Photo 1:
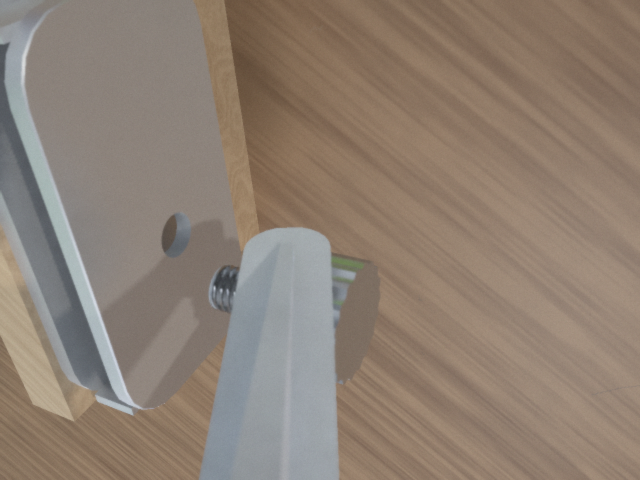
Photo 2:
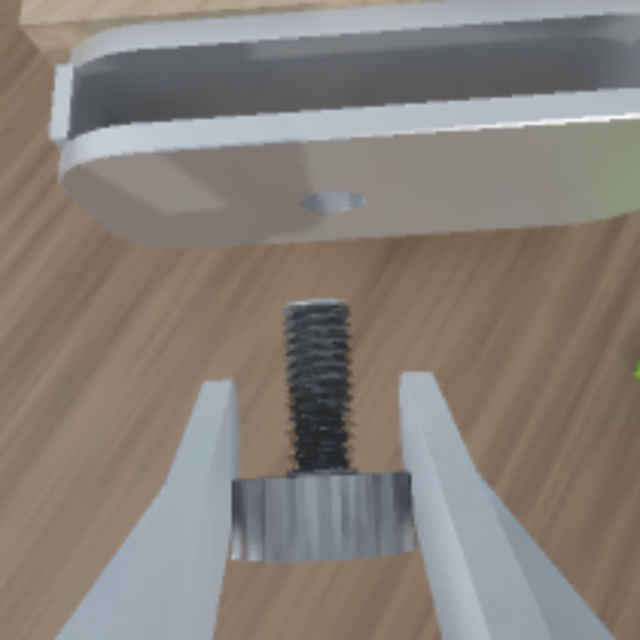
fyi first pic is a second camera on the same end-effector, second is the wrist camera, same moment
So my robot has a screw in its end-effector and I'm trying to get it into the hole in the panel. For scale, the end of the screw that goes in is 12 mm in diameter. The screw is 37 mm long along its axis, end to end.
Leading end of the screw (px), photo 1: x=220, y=286
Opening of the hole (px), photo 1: x=176, y=235
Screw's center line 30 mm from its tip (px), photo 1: x=329, y=314
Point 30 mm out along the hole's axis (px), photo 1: x=270, y=257
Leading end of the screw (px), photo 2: x=316, y=304
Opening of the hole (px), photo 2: x=332, y=202
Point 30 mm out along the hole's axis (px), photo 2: x=341, y=361
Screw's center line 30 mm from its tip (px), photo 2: x=322, y=498
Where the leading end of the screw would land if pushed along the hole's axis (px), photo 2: x=311, y=183
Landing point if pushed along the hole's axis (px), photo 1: x=152, y=268
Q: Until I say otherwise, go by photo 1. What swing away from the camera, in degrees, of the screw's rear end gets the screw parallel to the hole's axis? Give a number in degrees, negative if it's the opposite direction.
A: -1
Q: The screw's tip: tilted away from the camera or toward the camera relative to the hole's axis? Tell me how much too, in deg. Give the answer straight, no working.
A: Toward, 1 degree
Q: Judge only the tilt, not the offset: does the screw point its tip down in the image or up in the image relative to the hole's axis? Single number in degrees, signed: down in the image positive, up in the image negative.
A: 0
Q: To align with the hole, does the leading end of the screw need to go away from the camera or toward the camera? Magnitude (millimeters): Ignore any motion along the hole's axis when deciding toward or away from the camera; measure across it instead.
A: Away, 7 mm
